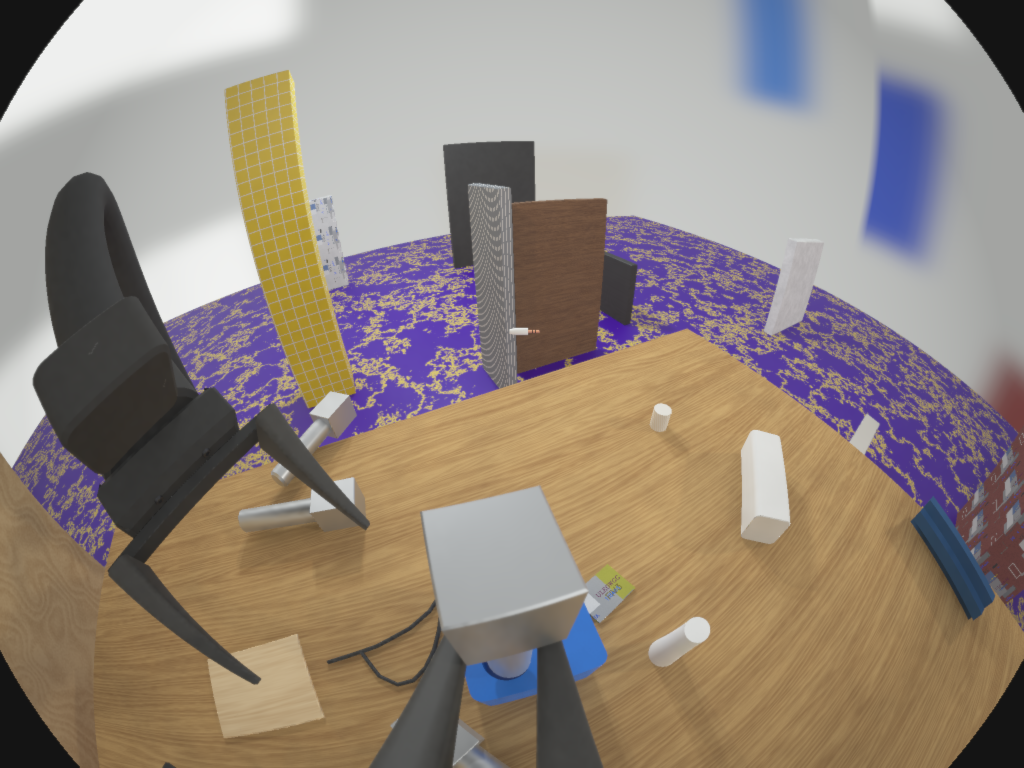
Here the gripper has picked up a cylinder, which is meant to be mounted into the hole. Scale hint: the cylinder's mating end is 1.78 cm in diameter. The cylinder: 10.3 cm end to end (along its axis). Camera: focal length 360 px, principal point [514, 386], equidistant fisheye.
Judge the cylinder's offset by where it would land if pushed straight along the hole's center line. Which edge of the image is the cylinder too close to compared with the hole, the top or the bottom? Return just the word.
bottom
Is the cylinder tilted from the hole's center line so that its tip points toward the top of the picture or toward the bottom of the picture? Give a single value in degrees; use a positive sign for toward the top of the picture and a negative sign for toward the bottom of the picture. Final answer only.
-1
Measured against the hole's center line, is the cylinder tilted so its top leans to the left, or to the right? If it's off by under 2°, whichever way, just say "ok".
ok
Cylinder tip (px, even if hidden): [509, 659]
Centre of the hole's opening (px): [505, 658]
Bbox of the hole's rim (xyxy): [481, 636, 530, 680]
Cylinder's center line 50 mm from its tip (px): [505, 629]
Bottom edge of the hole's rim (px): [505, 680]
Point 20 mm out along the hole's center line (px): [503, 649]
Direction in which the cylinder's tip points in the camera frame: [0.01, 0.81, 0.58]
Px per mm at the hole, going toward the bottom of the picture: 2.1
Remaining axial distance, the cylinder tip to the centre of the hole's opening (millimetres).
Hard to tell from nearly end-on: about 0 to 16 mm. A look from the side would help.
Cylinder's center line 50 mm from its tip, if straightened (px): [501, 632]
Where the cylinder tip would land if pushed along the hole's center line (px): [509, 660]
